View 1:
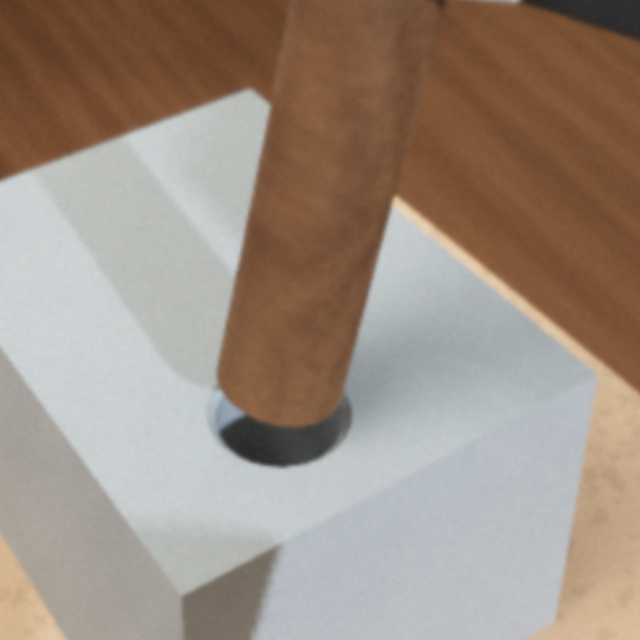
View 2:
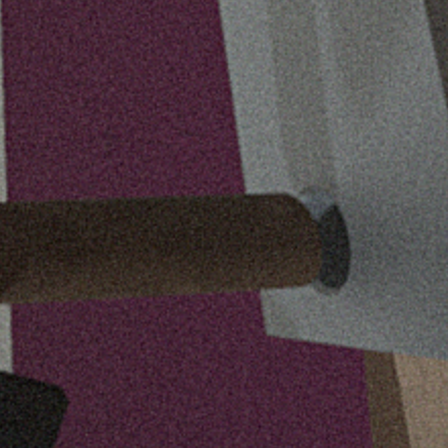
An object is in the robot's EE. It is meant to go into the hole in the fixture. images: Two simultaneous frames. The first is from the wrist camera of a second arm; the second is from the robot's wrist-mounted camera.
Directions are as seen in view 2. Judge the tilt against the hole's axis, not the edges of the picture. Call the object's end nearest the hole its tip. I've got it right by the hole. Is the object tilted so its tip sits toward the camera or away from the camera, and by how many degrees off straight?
Tip away from the camera, 10°
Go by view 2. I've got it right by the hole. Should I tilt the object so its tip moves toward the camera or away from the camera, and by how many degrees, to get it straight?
Tip toward the camera, 10°
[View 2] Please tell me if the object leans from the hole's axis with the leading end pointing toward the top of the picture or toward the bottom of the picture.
Up
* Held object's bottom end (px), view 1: (279,381)
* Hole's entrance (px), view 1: (278,411)
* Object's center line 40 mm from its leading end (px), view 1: (364,15)
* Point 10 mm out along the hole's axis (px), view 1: (279,335)
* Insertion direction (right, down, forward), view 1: [0.04, 0.84, 0.54]
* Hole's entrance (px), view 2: (319,239)
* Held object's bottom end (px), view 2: (288,239)
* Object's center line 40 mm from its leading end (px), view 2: (4,252)
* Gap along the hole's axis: 4.1 mm
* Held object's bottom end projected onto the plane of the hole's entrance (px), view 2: (319,239)
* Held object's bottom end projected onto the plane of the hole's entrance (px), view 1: (278,411)
